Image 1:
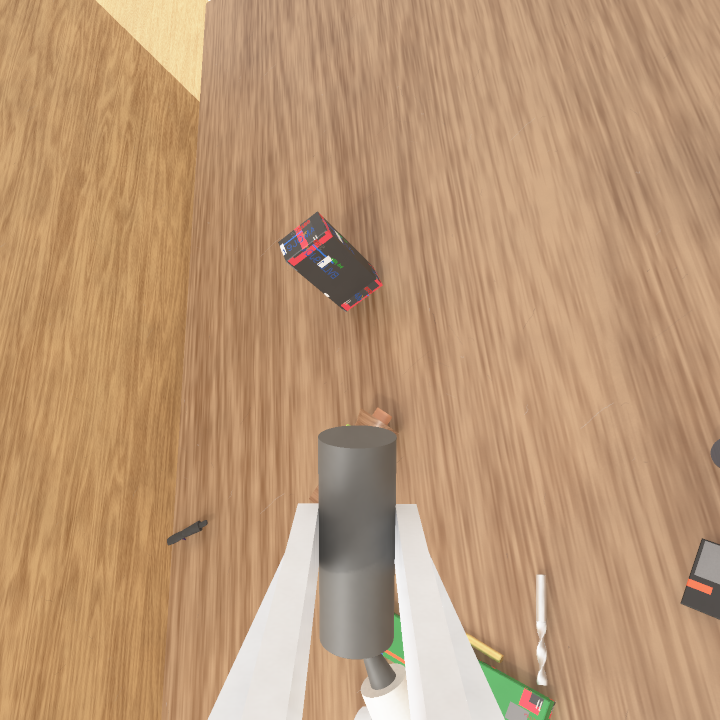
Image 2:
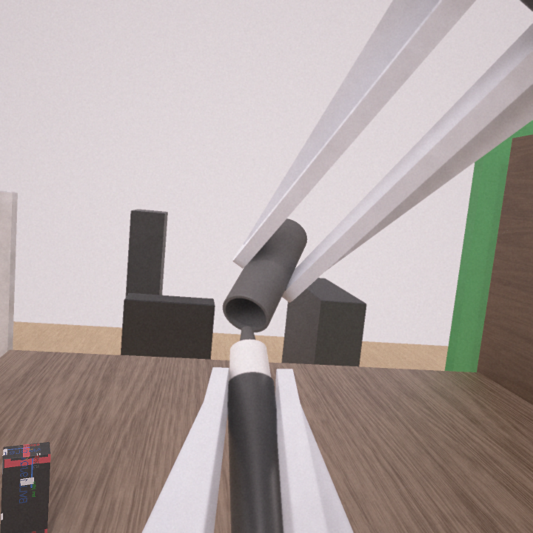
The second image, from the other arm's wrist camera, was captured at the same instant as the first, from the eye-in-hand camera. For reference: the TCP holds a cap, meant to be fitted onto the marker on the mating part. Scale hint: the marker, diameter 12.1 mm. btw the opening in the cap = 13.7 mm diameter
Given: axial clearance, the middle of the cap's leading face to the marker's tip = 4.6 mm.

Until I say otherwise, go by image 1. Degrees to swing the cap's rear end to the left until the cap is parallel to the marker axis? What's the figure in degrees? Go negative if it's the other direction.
23

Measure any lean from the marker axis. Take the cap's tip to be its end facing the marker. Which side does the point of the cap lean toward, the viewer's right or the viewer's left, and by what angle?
The viewer's left, 23°

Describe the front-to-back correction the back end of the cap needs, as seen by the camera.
Leaning away from the camera

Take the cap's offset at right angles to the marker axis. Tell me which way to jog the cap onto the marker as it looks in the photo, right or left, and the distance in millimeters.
Right, 1.3 millimeters
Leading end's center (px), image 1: (356, 637)
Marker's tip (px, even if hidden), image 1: (369, 651)
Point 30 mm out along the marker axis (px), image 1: (312, 530)
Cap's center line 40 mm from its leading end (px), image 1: (357, 461)
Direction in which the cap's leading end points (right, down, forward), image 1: [0.00, 0.98, 0.19]
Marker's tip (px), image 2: (247, 329)
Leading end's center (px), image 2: (245, 314)
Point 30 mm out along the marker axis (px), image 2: (242, 259)
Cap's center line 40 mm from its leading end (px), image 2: (282, 243)
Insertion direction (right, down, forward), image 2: [0.08, 0.74, -0.66]
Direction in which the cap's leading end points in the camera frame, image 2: [-0.32, 0.59, -0.74]
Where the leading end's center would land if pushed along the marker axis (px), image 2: (246, 326)
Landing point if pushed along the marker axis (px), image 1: (365, 655)
